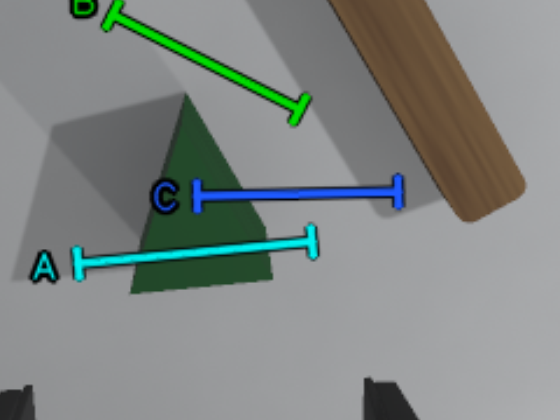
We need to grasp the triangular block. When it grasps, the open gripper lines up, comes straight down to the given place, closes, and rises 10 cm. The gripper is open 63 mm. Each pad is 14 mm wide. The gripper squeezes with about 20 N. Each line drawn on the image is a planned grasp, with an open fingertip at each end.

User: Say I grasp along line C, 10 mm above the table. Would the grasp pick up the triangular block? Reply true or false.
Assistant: false
